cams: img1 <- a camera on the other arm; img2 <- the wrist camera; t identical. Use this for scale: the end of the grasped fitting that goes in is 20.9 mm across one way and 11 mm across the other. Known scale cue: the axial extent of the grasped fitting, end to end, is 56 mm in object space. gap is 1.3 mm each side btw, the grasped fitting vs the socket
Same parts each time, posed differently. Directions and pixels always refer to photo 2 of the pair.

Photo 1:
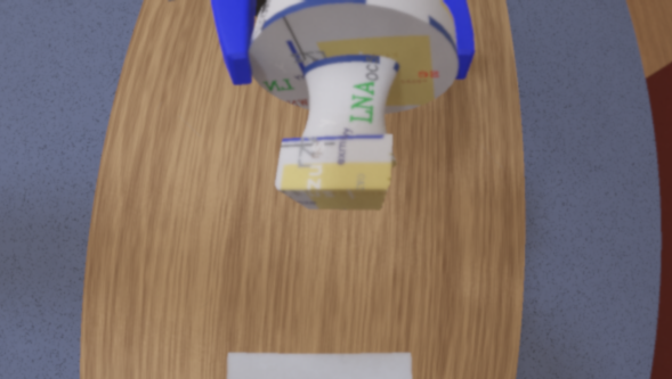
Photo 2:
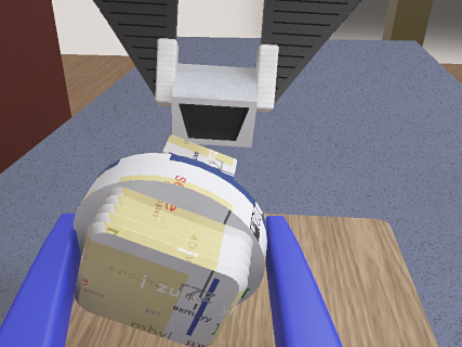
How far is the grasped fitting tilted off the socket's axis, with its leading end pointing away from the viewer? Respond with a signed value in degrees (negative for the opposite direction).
6
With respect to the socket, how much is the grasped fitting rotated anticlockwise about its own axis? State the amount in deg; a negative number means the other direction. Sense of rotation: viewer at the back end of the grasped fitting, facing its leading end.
-16
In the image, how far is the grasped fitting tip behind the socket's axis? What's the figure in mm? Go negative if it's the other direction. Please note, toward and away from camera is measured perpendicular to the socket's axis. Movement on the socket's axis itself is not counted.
-4.7
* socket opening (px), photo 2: [213, 123]
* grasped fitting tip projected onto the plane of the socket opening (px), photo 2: [204, 110]
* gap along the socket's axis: 28.6 mm

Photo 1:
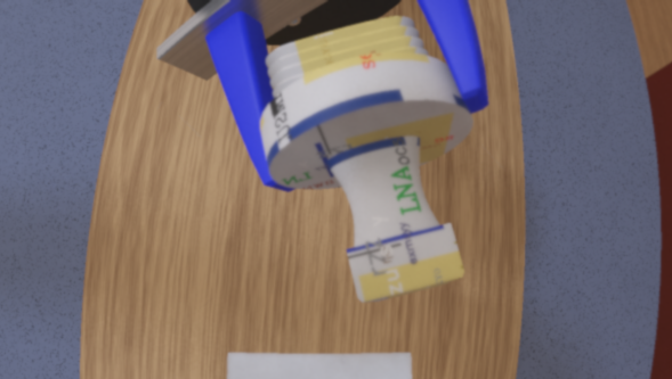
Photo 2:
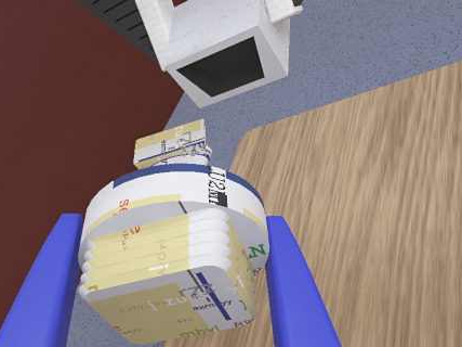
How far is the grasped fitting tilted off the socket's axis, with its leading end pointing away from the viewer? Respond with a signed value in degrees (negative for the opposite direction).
14
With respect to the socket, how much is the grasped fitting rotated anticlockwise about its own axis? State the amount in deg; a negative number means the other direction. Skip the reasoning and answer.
-12
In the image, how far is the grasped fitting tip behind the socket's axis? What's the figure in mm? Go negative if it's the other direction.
16.0
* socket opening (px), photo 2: [225, 71]
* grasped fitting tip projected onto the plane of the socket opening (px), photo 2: [182, 105]
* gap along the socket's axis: 13.8 mm

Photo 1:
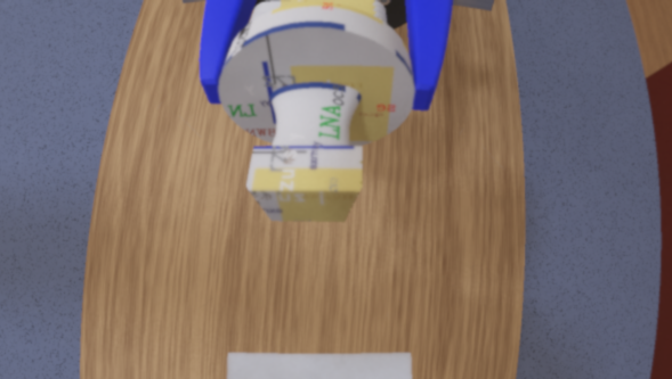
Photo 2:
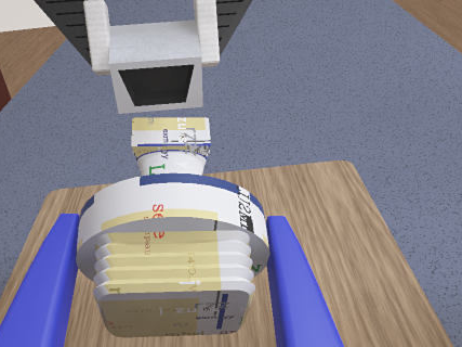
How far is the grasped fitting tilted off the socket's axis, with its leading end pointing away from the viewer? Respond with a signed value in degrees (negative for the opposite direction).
-8
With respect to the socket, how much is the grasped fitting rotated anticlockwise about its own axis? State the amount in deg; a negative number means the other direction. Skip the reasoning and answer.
-3
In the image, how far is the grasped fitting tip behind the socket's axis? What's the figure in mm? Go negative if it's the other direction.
-3.4
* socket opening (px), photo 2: [158, 86]
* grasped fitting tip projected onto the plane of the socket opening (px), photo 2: [165, 76]
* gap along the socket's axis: 27.9 mm

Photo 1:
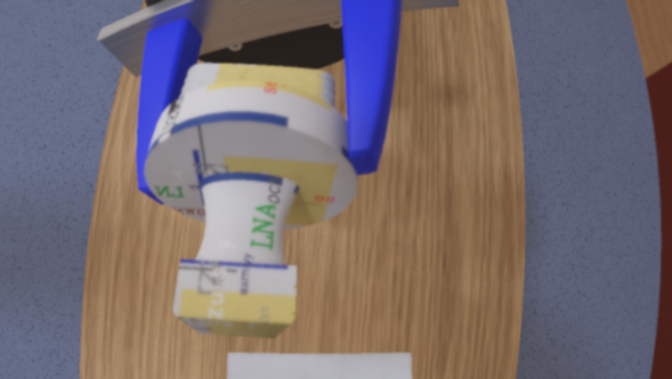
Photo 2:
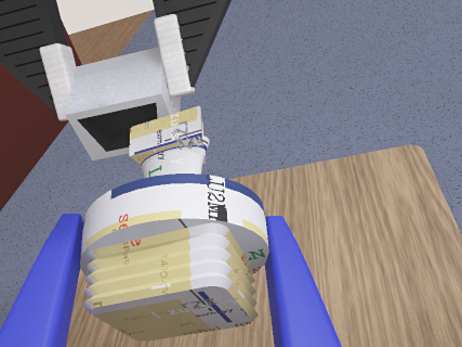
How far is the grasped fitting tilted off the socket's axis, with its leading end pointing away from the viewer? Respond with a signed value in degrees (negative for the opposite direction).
-7
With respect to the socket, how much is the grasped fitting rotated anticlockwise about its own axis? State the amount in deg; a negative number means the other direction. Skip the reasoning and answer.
7
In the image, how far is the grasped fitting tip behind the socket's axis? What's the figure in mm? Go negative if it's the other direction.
-6.5
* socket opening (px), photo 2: [124, 129]
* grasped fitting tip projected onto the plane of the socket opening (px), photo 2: [172, 116]
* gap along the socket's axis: 5.2 mm
